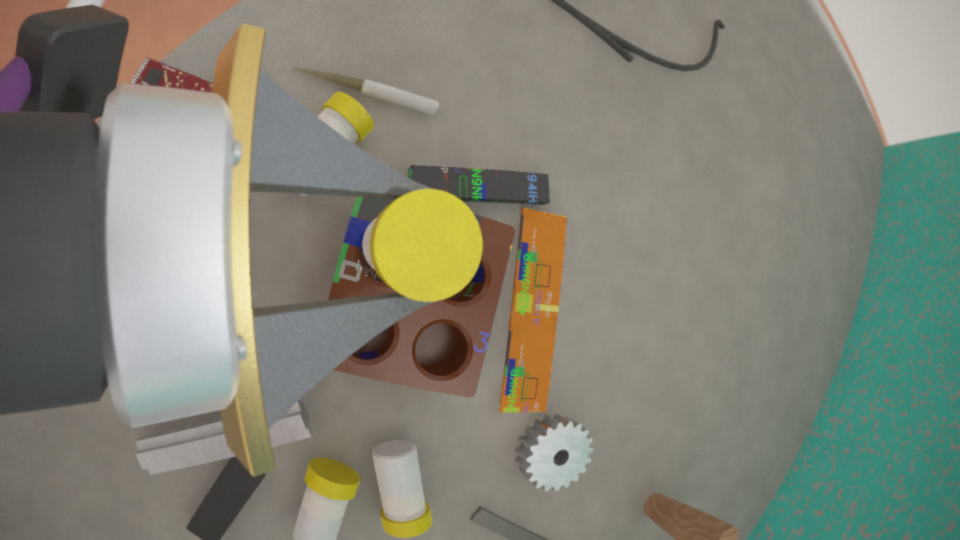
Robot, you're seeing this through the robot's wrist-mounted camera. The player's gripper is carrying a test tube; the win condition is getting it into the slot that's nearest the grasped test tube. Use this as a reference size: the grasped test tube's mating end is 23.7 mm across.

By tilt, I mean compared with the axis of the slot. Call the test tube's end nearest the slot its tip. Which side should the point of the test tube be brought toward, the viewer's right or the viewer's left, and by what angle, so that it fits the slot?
The viewer's right, 3°
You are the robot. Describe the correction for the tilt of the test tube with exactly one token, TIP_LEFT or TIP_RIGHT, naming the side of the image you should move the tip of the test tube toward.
TIP_RIGHT
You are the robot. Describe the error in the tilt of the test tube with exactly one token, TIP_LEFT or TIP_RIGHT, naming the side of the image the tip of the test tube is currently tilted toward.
TIP_LEFT
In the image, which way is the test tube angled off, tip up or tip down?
Tip up
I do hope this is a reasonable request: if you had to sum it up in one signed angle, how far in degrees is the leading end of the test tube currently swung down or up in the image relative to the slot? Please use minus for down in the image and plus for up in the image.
+5°
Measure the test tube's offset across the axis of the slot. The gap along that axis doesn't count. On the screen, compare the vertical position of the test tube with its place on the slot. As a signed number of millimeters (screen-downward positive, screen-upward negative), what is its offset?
-2 mm
